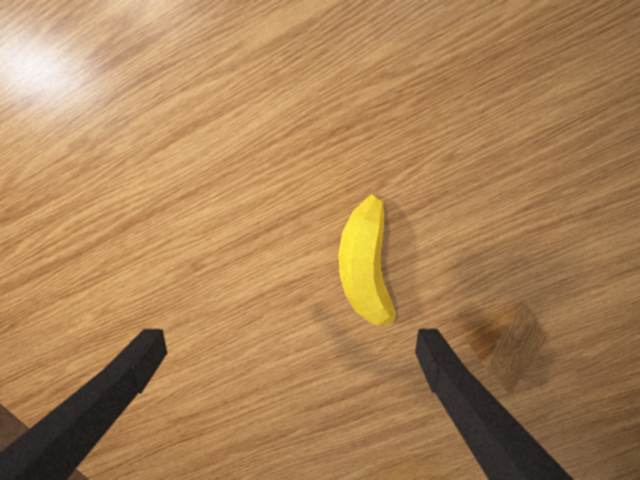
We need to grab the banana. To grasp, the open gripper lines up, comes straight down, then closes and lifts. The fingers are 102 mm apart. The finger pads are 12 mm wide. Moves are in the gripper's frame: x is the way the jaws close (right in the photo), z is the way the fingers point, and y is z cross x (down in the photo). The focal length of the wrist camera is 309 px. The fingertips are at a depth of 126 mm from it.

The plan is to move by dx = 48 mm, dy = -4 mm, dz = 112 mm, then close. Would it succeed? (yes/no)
yes

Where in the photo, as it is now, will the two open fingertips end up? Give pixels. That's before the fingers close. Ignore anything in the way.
(299, 237) and (436, 237)

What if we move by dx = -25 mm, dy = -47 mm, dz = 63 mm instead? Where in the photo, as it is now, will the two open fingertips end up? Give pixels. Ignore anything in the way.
(158, 194) and (345, 195)

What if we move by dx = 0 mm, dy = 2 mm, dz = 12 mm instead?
(178, 327) and (407, 327)
